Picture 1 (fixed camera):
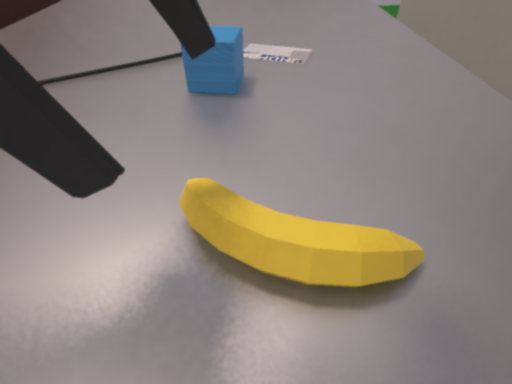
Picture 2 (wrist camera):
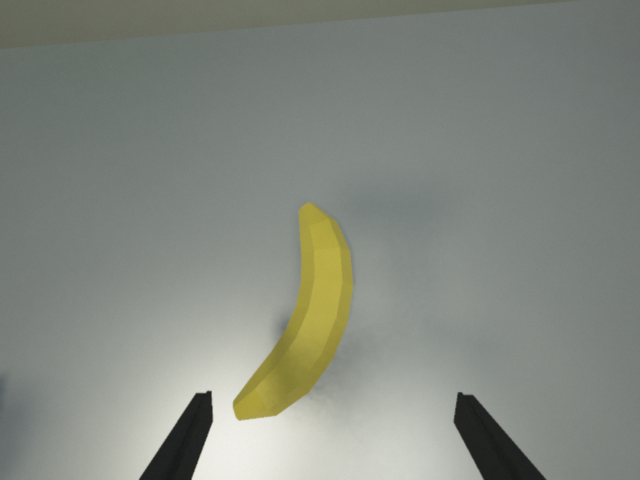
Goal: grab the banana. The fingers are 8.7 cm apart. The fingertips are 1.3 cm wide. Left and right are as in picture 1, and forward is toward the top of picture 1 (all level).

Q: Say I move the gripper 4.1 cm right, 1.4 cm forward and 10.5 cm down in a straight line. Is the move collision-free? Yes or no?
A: No
